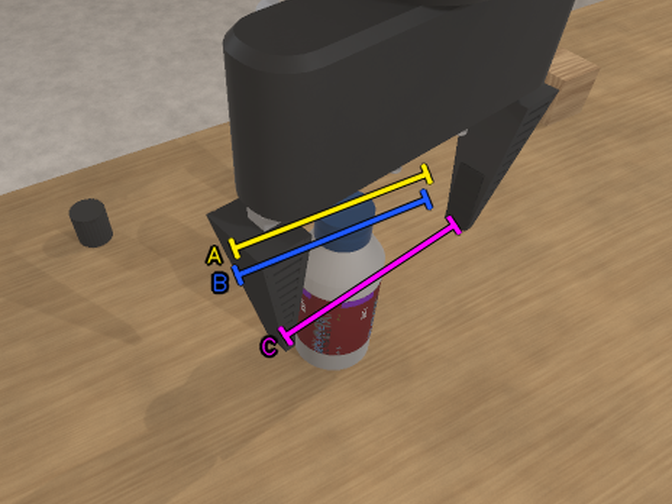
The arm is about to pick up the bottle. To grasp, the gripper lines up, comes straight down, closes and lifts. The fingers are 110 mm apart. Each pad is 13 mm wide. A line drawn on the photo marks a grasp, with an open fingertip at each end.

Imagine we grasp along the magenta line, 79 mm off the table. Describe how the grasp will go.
The fingers miss it, and close on air.
